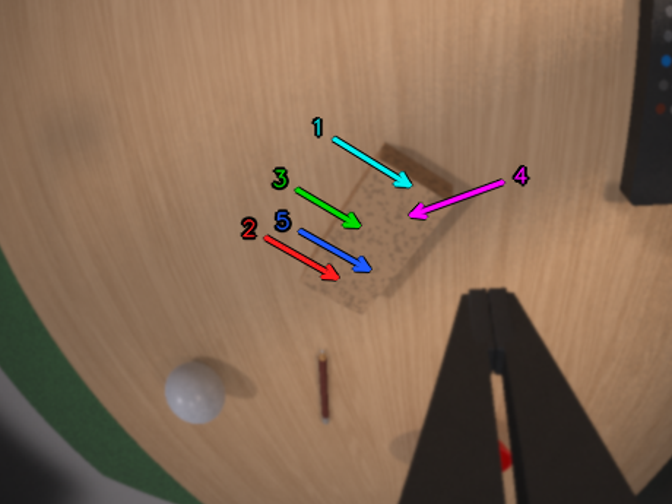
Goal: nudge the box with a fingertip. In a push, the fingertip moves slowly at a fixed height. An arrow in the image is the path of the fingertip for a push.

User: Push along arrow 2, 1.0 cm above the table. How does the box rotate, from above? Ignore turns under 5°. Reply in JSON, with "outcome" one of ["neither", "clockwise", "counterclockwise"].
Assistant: {"outcome": "counterclockwise"}

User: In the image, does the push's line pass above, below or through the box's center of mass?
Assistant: Below it

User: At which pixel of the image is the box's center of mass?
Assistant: [371, 235]

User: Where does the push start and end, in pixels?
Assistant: From [266, 238] to [336, 277]
